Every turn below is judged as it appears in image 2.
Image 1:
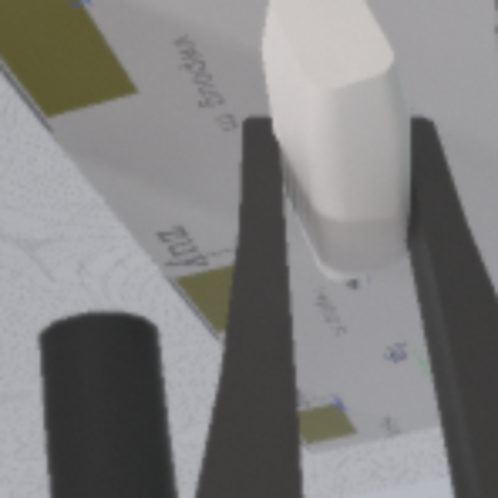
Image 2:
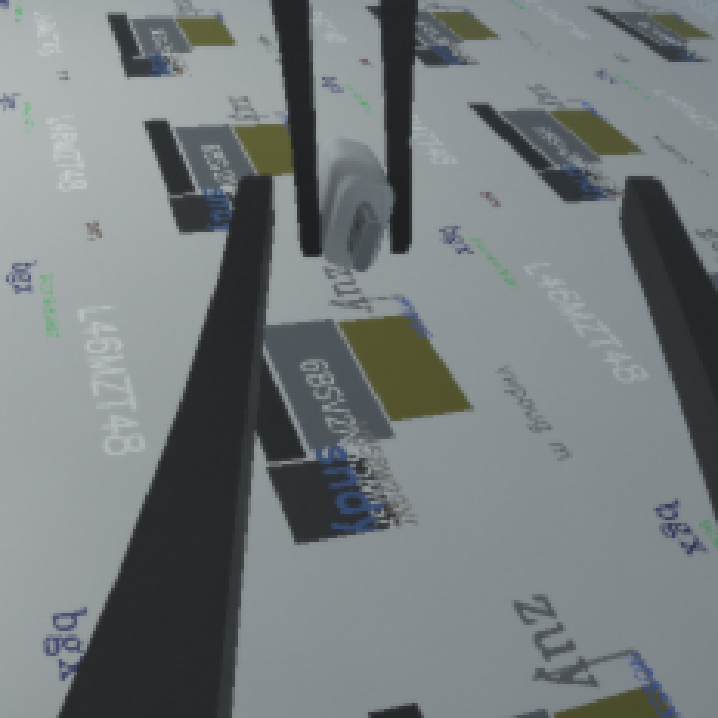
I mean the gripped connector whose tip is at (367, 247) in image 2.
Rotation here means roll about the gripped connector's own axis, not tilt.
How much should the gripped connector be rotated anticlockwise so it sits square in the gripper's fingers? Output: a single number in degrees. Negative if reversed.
18
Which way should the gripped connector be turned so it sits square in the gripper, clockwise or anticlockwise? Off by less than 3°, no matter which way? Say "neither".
Anticlockwise
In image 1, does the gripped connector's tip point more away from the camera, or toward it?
Away
